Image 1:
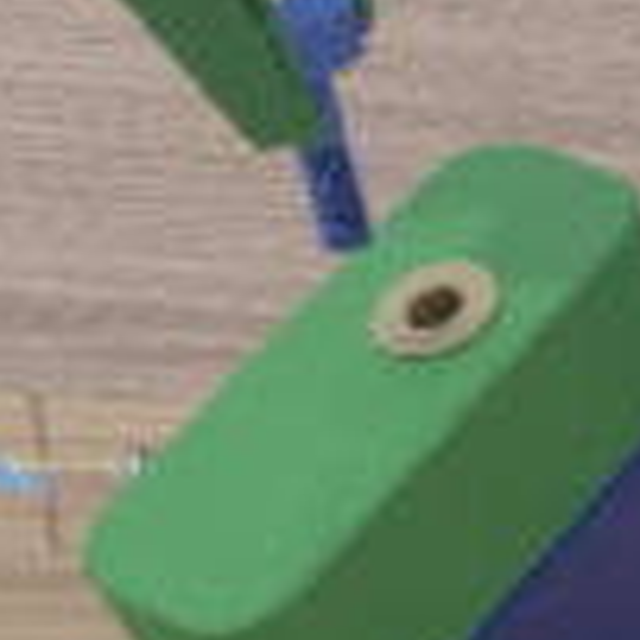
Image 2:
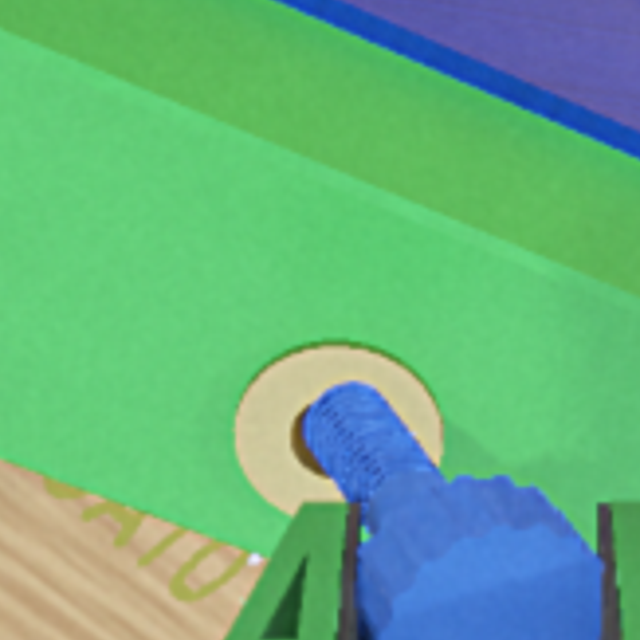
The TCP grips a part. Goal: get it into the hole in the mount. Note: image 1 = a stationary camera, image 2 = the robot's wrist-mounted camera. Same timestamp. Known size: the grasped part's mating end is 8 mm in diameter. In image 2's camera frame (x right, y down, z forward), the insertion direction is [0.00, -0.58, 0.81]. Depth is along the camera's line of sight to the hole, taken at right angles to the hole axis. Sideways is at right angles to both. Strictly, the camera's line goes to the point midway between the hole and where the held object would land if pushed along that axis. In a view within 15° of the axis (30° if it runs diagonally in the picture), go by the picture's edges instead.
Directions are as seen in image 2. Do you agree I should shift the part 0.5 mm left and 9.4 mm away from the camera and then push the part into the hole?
No. Tilt the part's back end 21° left and 4° away from the camera, pivoting on its tip. Then make that move, and guide it straight in.
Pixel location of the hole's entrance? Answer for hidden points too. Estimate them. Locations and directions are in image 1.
[434, 307]
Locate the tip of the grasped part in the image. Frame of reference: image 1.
[349, 244]
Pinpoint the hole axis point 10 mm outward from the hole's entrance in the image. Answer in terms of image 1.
[410, 259]
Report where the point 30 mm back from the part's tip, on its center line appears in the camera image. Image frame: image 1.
[295, 49]
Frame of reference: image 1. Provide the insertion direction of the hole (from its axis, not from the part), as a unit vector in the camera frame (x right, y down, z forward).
[0.24, 0.67, 0.70]
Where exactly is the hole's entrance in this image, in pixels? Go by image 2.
[338, 438]
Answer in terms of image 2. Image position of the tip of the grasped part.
[346, 419]
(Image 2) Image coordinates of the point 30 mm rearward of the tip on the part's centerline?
[471, 598]
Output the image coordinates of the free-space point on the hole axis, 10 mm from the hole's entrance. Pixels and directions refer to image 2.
[333, 496]
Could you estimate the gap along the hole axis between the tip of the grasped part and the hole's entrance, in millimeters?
12.2 mm
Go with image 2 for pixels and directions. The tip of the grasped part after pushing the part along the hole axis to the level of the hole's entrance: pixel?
[352, 351]
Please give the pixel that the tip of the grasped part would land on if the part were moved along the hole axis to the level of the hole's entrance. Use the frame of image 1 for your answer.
[380, 302]
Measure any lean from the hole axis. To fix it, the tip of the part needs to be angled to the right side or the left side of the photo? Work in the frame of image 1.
It needs to be angled to the right side.
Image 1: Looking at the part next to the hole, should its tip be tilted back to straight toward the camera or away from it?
Its tip should be tilted back away from the camera.
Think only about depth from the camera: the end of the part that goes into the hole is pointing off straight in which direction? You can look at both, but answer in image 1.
Toward the camera
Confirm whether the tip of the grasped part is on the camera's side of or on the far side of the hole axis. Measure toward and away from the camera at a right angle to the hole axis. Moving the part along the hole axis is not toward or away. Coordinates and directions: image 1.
far side
